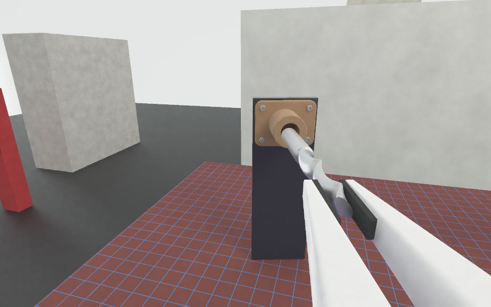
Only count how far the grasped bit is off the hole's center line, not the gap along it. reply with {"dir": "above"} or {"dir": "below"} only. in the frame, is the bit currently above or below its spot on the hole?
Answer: {"dir": "above"}
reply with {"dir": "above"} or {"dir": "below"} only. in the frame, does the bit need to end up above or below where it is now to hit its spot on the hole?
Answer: {"dir": "below"}
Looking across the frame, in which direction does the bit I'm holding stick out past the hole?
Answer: To the left.
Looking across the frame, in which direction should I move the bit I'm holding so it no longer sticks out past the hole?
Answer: To the right.
